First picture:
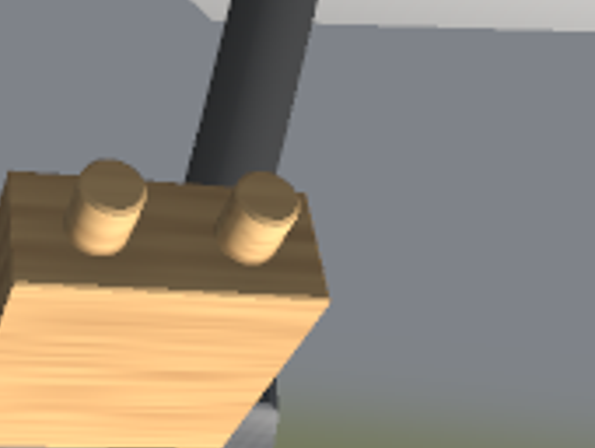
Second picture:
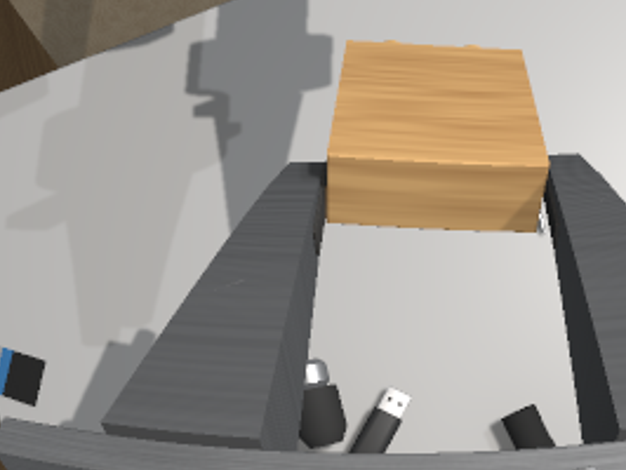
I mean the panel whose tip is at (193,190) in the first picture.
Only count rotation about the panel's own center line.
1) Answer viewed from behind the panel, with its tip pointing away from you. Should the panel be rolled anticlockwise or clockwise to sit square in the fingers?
anticlockwise
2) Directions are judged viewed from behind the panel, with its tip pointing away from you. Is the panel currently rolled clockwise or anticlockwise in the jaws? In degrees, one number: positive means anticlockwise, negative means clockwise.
-6
